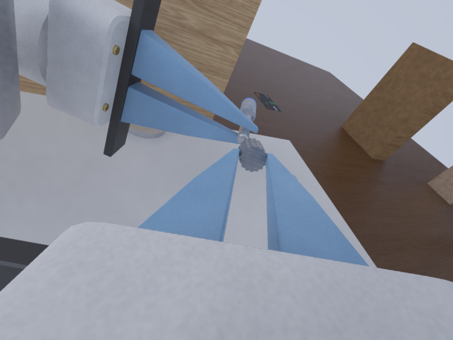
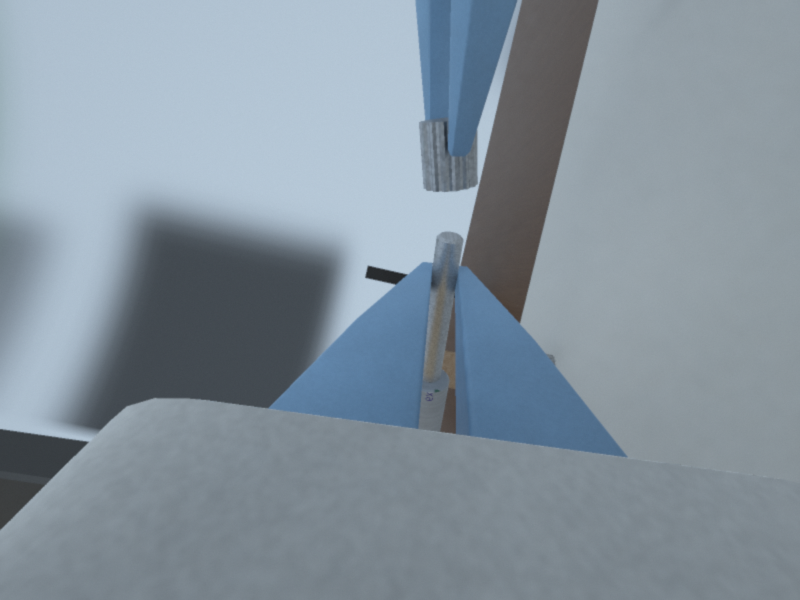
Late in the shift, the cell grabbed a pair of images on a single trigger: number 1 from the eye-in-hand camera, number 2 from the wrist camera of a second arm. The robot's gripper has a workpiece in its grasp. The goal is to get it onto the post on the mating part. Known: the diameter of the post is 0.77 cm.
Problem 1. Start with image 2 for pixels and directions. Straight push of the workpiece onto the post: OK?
No. Tilt the workpiece's back end 11° right and 3° closer to the camera, pivoting on its leading end. Move the workpiece 2 mm right and 5 mm closer to the camera. Then push it straight on.
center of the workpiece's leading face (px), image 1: (250, 149)
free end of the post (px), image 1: (242, 140)
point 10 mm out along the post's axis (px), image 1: (241, 146)
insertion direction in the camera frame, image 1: [0.12, -0.51, 0.85]
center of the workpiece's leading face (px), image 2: (450, 185)
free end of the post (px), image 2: (450, 235)
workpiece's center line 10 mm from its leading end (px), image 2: (448, 147)
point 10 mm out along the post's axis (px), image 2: (455, 201)
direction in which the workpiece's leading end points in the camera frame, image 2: [0.10, 0.88, 0.46]
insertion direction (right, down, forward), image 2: [-0.08, 0.85, 0.52]
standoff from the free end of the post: 13 mm
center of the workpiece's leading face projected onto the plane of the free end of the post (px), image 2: (444, 228)
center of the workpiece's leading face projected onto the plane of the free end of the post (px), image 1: (251, 141)

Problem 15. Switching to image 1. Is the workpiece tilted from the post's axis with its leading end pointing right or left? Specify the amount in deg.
7° left

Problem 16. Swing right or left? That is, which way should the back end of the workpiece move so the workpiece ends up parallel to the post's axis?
left

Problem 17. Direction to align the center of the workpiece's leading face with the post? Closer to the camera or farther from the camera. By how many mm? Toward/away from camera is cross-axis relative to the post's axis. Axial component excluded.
0 mm
